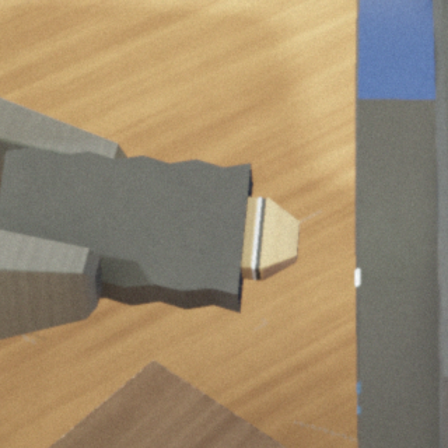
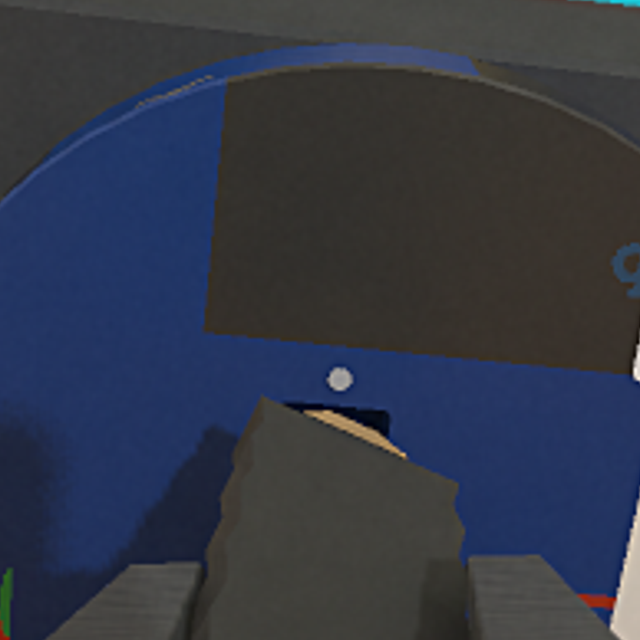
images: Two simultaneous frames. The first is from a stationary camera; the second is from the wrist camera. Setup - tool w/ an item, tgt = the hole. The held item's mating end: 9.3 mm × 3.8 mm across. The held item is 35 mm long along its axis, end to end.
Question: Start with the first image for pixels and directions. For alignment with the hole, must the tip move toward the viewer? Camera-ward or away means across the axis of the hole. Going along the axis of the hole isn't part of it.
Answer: no

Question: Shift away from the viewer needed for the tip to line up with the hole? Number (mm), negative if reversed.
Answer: 3.7

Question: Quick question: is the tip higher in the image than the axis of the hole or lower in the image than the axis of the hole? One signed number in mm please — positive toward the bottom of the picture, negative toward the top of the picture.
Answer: -2.5

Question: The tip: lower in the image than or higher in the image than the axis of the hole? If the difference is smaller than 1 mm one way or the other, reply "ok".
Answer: higher

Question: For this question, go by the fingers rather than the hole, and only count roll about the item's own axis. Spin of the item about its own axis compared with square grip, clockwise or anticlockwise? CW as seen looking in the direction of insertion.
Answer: clockwise

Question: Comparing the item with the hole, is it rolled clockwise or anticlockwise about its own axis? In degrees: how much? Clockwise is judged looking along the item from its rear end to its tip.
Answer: 18 degrees clockwise
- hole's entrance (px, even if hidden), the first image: [362, 262]
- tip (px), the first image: [298, 241]
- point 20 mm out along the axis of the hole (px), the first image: [194, 263]
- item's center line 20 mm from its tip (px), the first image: [127, 229]
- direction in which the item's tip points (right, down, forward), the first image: [0.99, 0.06, 0.08]
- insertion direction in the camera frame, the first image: [1.00, -0.01, 0.08]
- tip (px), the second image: [348, 430]
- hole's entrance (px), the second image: [333, 428]
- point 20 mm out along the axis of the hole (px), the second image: [335, 572]
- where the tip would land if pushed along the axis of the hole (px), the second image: [346, 386]
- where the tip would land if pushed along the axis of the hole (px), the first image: [361, 241]
